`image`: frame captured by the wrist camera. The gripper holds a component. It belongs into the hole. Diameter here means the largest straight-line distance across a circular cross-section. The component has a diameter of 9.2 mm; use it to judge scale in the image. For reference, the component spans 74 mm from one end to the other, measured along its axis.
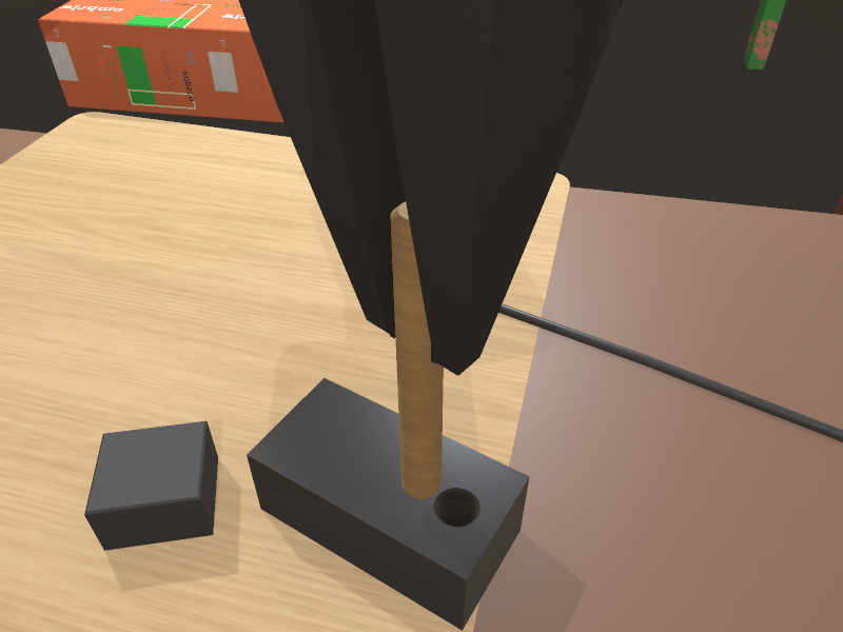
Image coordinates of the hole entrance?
[456, 507]
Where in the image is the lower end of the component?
[421, 484]
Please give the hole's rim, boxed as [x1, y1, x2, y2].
[436, 490, 477, 525]
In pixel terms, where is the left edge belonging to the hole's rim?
[436, 506]
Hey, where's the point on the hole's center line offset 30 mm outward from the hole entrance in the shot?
[461, 424]
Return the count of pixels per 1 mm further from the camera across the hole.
3.7
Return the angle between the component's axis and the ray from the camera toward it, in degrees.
36
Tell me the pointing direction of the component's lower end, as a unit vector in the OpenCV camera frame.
[0.01, 0.76, 0.65]
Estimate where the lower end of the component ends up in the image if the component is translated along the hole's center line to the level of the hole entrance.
[421, 501]
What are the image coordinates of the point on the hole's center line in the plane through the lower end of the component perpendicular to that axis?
[457, 491]
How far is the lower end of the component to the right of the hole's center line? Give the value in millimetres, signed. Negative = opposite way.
-8.4
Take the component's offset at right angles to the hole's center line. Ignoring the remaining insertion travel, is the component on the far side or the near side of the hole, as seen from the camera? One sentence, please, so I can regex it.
It is on the far side.
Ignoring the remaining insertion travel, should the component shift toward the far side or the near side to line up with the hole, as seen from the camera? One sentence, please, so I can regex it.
It should shift toward the near side.
